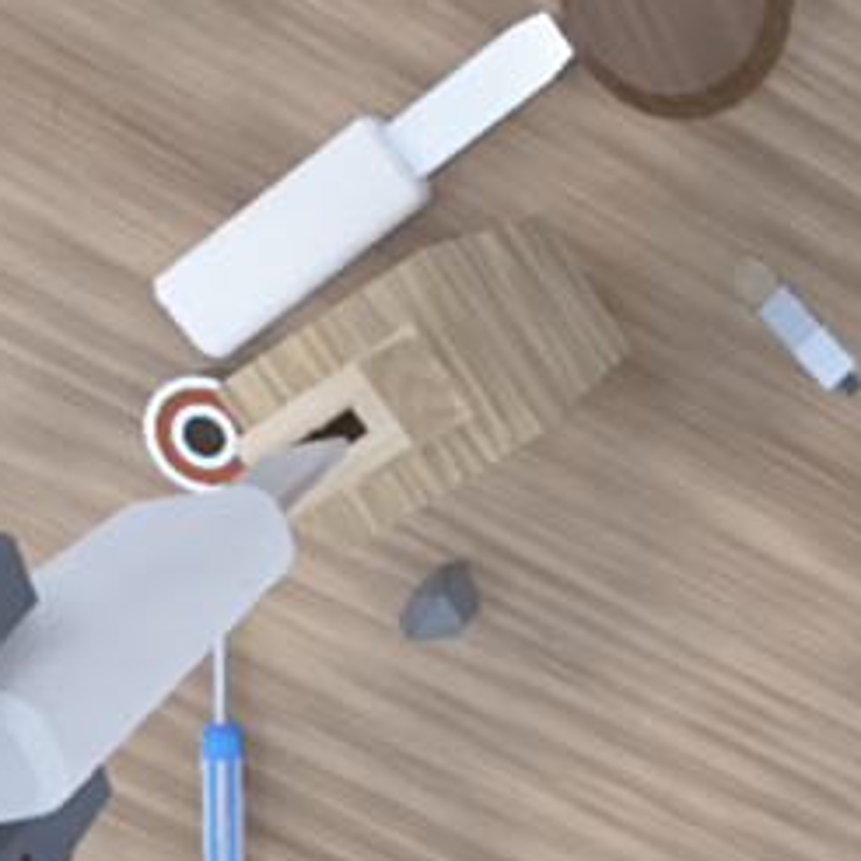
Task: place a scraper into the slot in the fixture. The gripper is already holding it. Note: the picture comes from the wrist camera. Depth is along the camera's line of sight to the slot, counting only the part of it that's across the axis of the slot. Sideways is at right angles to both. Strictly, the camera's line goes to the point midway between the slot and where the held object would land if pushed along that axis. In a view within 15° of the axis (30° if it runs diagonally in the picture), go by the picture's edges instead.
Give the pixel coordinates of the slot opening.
(321, 444)
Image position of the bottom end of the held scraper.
(316, 444)
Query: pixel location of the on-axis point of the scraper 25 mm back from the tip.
(268, 486)
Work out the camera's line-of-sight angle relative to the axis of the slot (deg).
24
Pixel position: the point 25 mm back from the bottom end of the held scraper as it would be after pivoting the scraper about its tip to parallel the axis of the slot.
(259, 478)
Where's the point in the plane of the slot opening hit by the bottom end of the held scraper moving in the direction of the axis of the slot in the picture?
(328, 437)
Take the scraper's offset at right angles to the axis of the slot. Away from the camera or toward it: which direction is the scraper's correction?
Away from the camera.
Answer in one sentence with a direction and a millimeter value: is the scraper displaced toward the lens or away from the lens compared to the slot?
It is displaced 1.9 mm toward the lens.
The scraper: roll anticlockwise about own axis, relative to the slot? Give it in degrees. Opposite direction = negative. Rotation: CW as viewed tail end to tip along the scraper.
-21
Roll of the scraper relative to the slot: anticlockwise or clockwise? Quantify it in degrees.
21° clockwise
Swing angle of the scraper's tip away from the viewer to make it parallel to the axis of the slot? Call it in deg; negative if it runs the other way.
-1
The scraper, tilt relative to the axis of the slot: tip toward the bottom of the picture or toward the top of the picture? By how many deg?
4° up
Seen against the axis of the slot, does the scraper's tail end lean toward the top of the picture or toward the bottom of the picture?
Down
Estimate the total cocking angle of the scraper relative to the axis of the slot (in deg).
4
